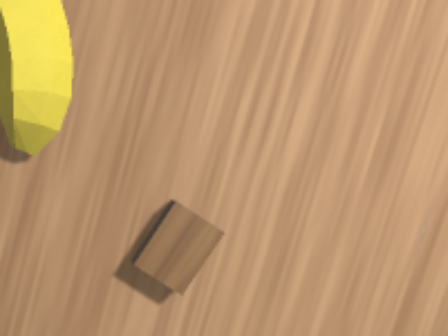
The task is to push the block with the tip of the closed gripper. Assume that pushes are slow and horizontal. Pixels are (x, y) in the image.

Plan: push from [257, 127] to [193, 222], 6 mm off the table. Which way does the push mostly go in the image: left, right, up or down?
down

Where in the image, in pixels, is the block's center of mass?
[176, 246]

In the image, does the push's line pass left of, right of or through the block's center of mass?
Through it

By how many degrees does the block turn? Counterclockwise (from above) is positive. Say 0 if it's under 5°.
0
